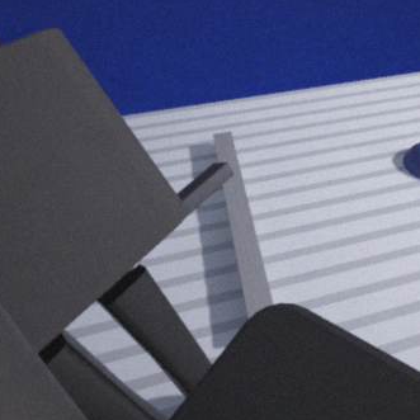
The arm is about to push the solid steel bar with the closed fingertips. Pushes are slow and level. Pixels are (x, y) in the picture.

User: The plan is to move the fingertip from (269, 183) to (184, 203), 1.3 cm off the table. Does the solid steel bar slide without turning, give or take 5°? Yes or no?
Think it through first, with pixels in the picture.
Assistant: In the picture, it goes mostly left.
The center of mass is at (239, 217).
The push's line passes above the center of mass.
Pushing left, above the center of mass, turns it counterclockwise.
Answer: No
